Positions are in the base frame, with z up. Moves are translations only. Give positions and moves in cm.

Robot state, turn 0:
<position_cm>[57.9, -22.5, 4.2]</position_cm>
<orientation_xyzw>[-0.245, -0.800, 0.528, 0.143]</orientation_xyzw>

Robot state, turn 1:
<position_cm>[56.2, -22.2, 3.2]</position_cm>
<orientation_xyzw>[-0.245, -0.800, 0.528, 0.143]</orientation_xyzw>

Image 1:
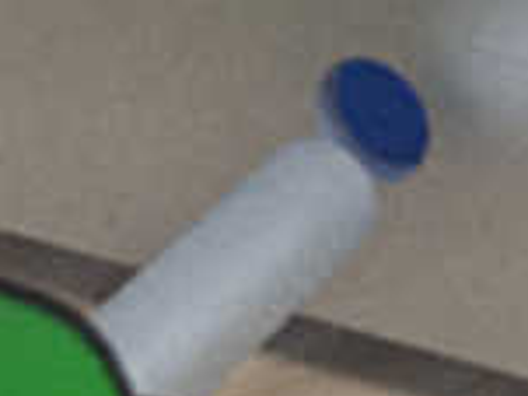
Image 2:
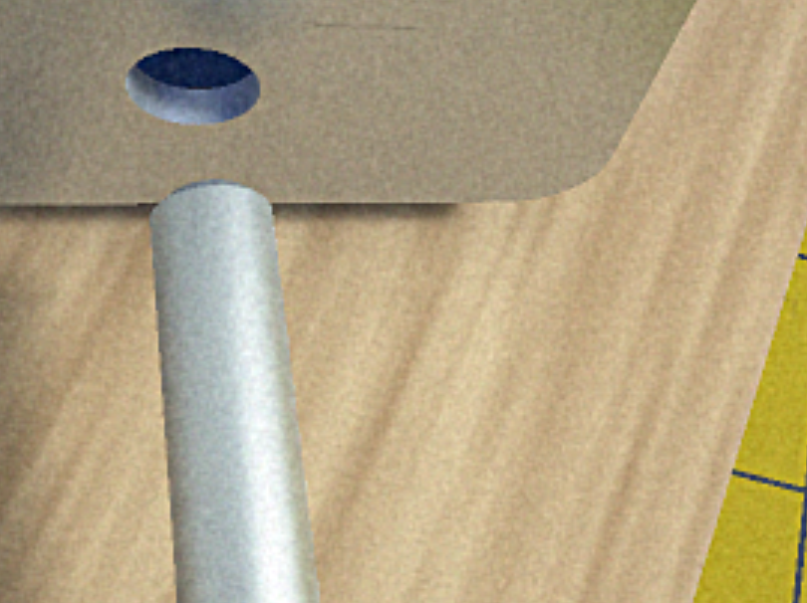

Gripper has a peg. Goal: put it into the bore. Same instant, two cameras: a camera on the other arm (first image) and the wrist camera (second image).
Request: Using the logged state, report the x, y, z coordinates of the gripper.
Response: [56.2, -22.2, 3.2]
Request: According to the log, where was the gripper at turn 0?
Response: [57.9, -22.5, 4.2]
